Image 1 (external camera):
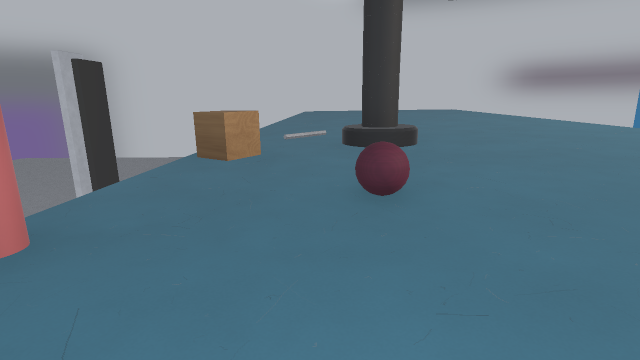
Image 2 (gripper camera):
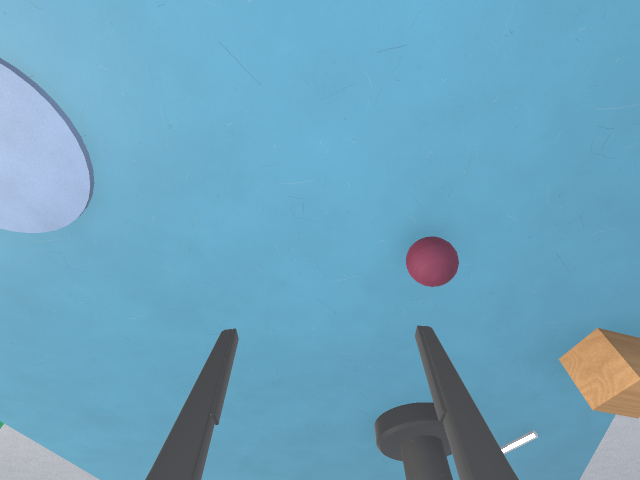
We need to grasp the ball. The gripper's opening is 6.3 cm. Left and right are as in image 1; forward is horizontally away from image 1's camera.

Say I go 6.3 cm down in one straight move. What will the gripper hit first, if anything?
Nothing
